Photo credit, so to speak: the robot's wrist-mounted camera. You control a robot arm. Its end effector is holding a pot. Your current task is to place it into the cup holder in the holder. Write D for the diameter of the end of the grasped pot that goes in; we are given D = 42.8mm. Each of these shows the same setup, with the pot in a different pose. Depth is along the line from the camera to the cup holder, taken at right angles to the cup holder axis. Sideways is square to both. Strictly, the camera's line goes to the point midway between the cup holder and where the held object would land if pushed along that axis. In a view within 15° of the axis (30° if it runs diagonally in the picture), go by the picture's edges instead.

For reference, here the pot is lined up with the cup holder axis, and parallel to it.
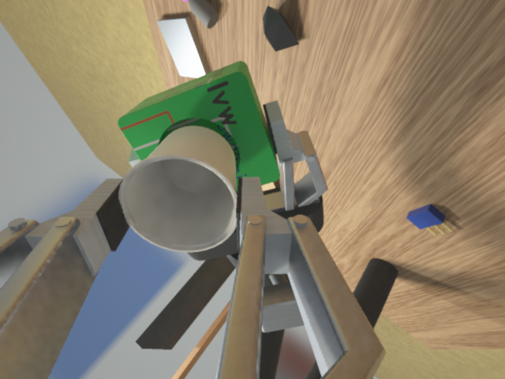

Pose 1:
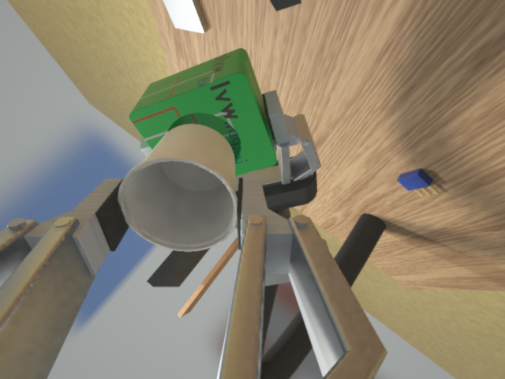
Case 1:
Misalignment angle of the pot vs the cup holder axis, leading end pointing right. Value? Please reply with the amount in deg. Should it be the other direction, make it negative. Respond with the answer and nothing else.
2

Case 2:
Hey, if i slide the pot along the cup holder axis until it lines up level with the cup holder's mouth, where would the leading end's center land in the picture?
(201, 137)

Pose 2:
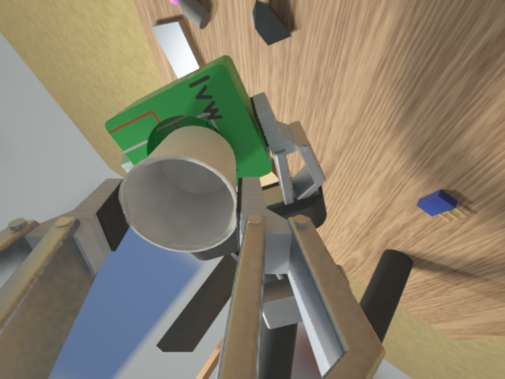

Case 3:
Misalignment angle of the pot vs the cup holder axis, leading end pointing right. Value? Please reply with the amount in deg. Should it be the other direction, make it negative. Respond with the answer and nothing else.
0

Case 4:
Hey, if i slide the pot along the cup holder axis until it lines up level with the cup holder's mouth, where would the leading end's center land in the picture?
(199, 158)

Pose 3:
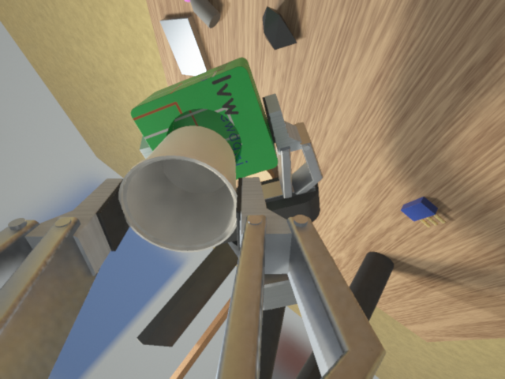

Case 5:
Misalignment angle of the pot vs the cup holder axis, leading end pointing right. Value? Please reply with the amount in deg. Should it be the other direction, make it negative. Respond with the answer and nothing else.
0

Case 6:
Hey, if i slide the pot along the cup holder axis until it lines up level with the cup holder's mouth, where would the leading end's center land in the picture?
(203, 146)

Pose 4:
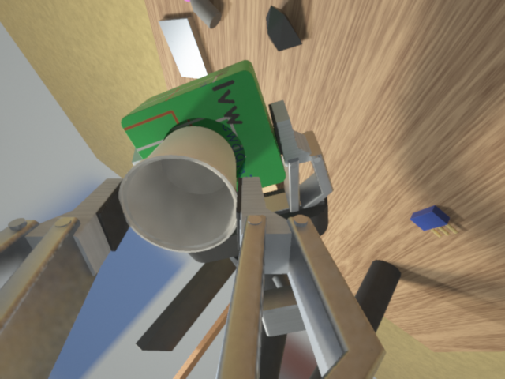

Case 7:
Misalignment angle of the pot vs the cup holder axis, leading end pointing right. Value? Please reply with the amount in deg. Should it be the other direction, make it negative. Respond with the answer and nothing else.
0

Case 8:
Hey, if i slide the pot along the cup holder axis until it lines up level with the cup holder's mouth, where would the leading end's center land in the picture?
(198, 161)

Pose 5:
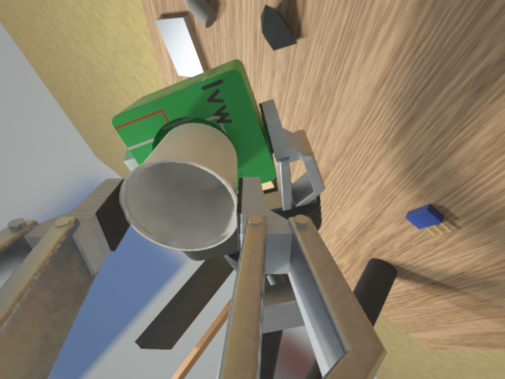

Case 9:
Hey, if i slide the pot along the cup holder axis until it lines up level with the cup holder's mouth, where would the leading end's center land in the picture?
(200, 156)
